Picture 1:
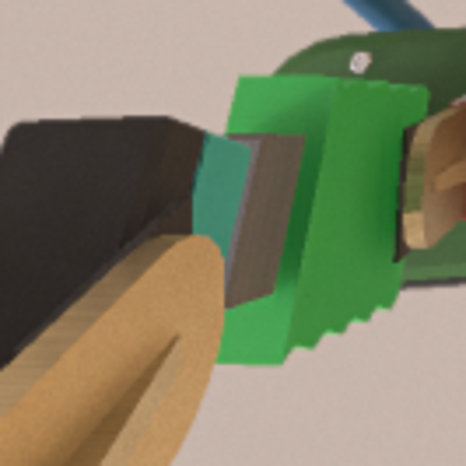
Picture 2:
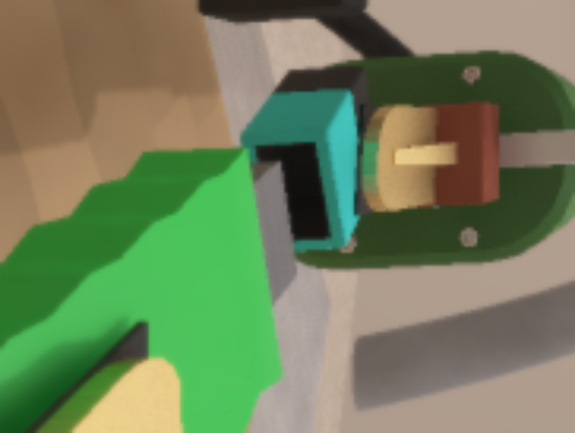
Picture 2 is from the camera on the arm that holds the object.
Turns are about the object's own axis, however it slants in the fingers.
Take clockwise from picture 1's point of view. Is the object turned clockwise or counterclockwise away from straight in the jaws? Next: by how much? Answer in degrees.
clockwise, 4.1 degrees
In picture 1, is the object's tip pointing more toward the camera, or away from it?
toward
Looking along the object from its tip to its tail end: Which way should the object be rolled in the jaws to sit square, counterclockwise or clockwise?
counterclockwise
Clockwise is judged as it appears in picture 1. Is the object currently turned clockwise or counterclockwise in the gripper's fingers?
clockwise
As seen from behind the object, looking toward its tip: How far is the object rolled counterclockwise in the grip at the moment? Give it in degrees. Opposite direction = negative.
+4.1
